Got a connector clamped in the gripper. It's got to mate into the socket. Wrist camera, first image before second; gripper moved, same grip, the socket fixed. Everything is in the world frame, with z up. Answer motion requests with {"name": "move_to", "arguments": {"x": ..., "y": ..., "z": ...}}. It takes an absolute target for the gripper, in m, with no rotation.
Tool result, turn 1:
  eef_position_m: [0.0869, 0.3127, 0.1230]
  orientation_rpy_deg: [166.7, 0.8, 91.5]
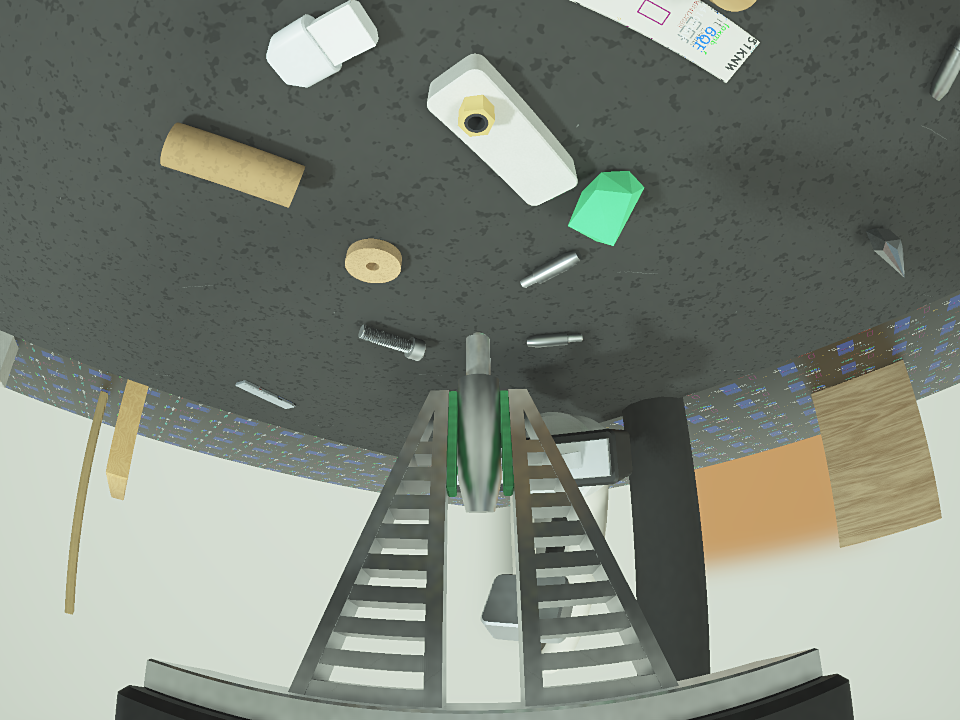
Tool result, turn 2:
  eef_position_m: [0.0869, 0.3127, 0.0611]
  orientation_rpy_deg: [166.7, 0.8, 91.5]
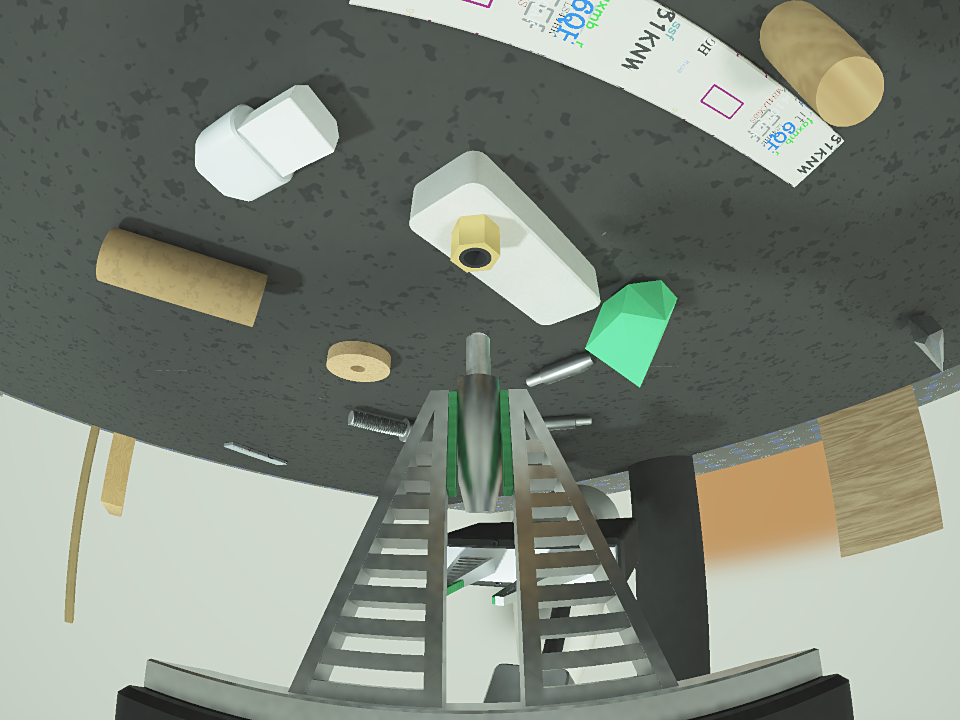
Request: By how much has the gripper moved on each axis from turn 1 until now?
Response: [0.0000, 0.0000, -0.0619]
